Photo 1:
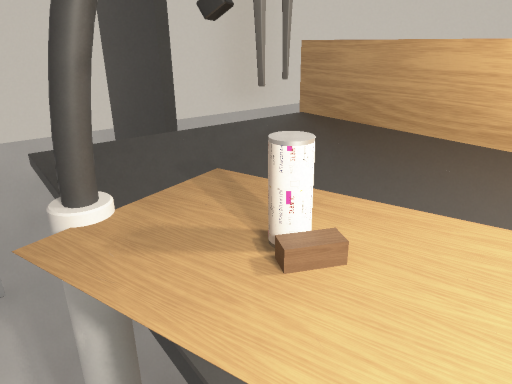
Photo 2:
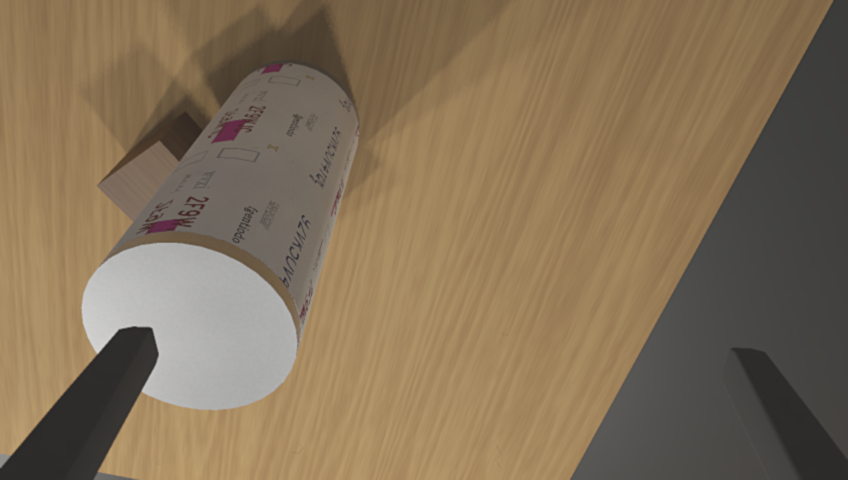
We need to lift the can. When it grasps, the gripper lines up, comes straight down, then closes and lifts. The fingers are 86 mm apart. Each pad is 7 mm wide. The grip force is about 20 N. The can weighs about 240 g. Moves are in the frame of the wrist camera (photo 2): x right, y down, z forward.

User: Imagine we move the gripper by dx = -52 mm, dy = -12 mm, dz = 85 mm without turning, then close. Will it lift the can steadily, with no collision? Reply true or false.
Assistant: true

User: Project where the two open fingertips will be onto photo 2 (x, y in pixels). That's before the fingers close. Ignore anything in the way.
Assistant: (87, 252) and (400, 263)
